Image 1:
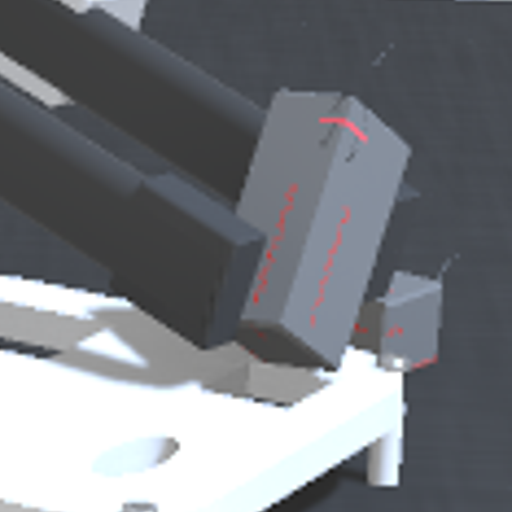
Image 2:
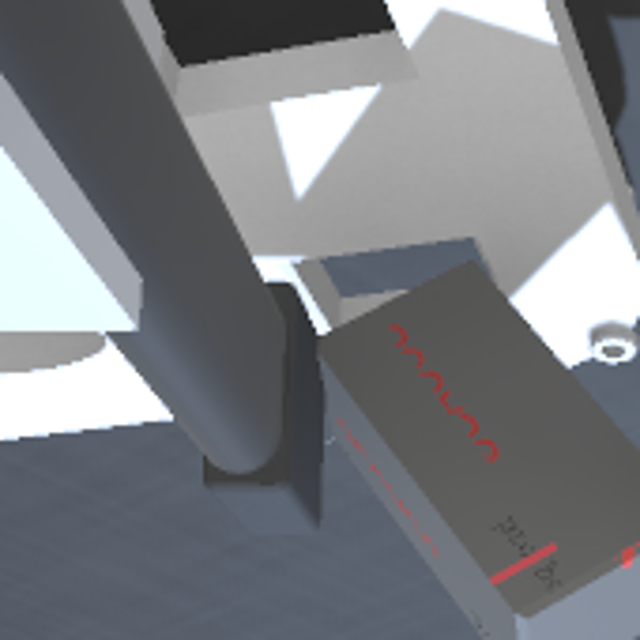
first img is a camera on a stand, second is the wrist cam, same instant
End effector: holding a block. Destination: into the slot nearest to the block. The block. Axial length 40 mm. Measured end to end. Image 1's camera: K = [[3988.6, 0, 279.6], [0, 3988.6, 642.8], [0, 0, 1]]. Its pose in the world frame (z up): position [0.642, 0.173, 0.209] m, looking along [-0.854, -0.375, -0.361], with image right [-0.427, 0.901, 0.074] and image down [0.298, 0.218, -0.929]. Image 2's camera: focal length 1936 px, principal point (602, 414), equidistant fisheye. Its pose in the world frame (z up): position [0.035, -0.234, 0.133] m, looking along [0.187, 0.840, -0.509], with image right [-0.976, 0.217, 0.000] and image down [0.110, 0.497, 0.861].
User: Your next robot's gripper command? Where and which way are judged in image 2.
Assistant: Tilt the block's rear end 32° left and 13° away from the camera, pivoting on its tip. Turn it 13° counterclockwise, as seen from its rear end. Then guide it straight in.
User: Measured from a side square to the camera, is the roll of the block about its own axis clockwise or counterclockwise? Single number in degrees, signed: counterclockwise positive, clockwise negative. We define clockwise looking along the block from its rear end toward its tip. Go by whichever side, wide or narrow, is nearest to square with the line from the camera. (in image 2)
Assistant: -18
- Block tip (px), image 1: (270, 346)
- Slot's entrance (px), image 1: (267, 381)
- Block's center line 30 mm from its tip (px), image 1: (326, 172)
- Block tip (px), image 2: (398, 343)
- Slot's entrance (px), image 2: (401, 296)
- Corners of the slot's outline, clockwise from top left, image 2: (288, 267), (471, 242), (510, 325), (337, 347)
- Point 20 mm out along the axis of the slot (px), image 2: (390, 463)
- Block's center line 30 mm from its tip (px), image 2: (554, 540)
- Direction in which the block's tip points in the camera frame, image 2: [-0.55, -0.64, 0.53]
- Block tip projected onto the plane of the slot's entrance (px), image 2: (401, 296)
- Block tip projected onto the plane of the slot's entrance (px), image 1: (267, 381)
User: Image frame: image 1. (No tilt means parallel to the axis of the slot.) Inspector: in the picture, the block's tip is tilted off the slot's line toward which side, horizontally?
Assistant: Left
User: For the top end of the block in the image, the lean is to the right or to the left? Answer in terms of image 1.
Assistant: right
